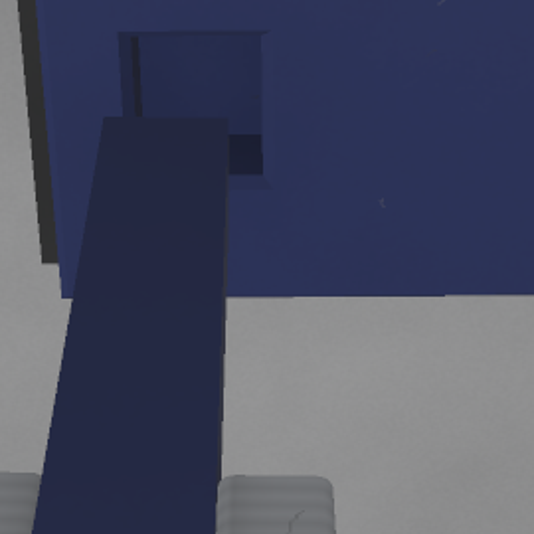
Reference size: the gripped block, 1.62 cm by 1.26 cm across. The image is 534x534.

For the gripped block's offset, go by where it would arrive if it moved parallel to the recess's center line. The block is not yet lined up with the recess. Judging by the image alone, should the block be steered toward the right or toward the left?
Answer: Toward the right

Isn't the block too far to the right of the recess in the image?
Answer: No

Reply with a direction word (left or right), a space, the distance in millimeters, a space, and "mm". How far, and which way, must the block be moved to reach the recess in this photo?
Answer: right 2.6 mm

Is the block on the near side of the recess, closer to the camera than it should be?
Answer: No

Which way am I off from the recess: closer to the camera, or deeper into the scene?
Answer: Deeper into the scene.
